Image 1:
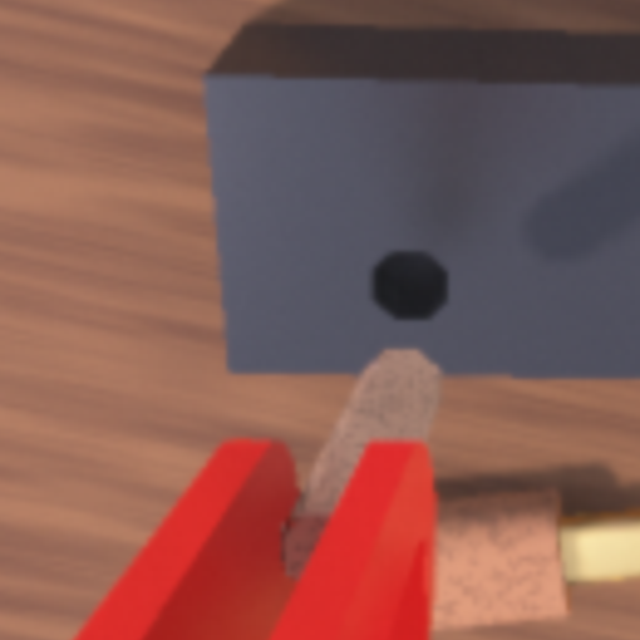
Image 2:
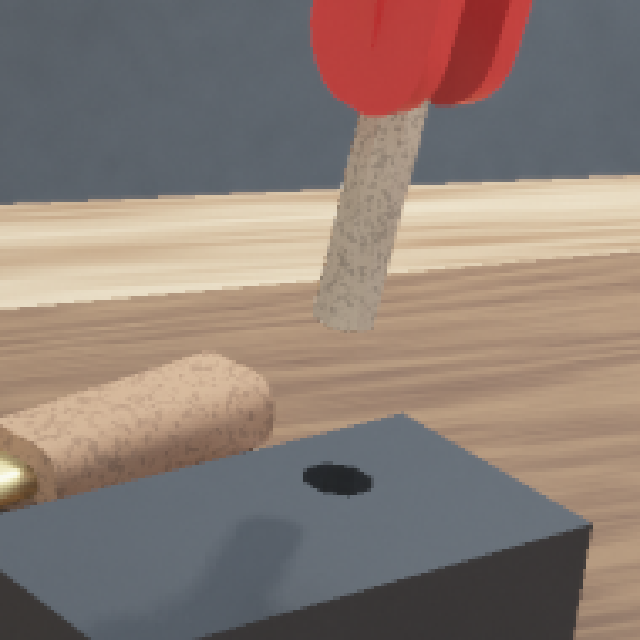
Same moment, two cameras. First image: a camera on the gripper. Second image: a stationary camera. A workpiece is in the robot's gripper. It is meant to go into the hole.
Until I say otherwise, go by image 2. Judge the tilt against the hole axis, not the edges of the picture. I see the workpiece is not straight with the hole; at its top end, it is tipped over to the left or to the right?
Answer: It is tipped to the right.
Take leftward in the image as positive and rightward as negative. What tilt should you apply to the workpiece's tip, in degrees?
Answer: -6°
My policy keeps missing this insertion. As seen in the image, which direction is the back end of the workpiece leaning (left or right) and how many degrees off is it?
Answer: Right, 6 degrees
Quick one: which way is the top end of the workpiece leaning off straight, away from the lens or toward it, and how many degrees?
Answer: Toward the lens, 3°
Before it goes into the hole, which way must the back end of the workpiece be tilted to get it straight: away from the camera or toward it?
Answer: The back end must be tilted 3° away from the camera.
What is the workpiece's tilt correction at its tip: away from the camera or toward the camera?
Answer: The tip needs 3° toward the camera.
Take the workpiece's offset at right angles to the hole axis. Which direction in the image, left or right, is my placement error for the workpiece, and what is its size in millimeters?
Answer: Left, 2 mm
